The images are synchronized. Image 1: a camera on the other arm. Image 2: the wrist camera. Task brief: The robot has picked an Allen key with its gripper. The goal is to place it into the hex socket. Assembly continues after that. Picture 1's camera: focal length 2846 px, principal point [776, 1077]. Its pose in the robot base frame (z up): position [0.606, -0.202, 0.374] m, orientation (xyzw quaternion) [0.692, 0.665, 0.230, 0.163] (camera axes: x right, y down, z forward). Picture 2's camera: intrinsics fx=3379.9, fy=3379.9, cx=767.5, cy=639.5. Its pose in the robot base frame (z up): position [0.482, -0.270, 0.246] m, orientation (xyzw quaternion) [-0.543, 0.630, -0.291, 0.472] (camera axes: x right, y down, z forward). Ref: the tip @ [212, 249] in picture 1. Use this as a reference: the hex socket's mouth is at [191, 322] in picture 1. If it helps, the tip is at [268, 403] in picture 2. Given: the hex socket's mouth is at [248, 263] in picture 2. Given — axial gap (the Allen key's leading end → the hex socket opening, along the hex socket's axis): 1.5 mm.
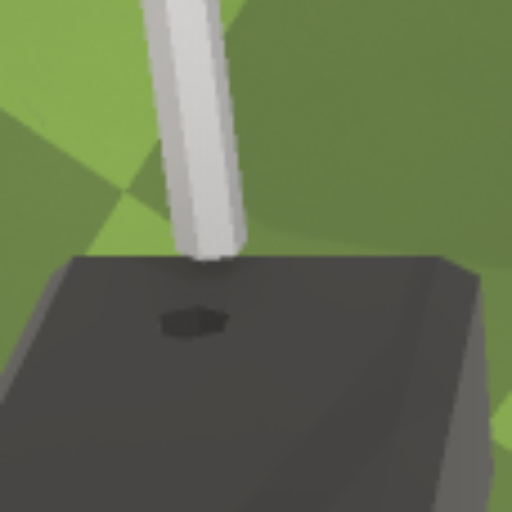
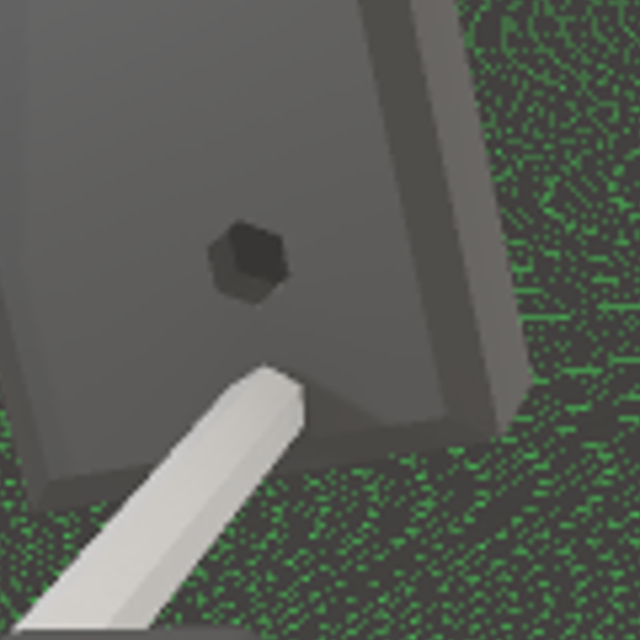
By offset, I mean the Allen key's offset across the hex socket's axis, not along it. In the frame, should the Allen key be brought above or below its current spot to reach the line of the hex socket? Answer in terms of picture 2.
Above

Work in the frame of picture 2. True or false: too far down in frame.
True

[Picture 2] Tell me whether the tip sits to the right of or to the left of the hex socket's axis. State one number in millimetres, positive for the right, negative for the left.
1.1

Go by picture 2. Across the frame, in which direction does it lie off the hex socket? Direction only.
right
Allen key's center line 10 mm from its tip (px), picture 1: [191, 88]
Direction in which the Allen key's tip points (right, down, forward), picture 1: [0.00, 0.78, 0.62]
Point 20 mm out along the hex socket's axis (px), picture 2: [163, 347]
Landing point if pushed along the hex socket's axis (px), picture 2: [274, 397]
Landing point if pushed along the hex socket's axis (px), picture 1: [215, 272]
